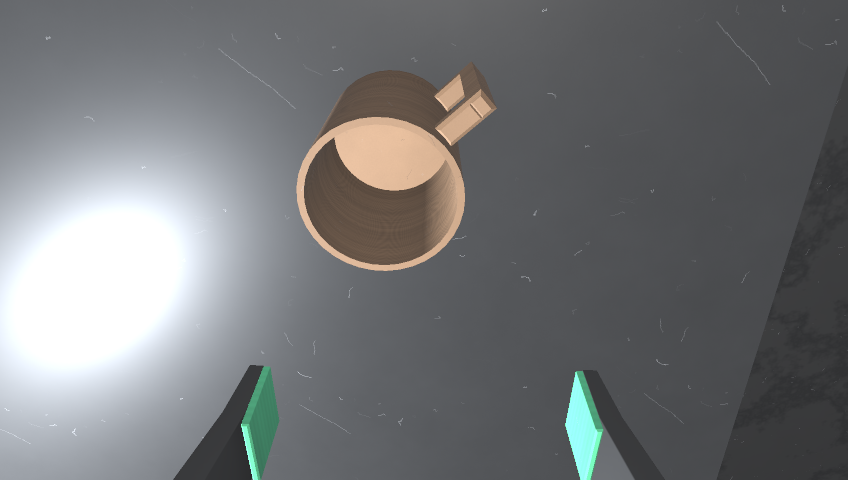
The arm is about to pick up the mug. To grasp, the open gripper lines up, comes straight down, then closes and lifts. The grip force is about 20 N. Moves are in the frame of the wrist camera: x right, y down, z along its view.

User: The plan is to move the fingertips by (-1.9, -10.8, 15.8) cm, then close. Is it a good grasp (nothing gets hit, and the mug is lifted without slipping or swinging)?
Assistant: Yes

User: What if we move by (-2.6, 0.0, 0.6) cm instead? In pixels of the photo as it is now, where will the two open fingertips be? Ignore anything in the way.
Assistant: (196, 388) and (480, 392)

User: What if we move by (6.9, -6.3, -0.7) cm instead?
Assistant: (507, 182) and (816, 186)

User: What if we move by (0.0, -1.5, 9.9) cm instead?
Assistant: (331, 304) and (514, 306)

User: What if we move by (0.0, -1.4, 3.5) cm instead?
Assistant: (301, 328) and (544, 332)

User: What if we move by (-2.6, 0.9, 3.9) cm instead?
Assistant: (233, 388) and (471, 391)

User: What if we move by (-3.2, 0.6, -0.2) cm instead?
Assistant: (168, 415) and (466, 419)

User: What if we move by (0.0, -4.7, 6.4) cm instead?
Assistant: (317, 238) and (528, 241)

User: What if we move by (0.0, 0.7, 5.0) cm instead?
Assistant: (310, 374) and (535, 378)
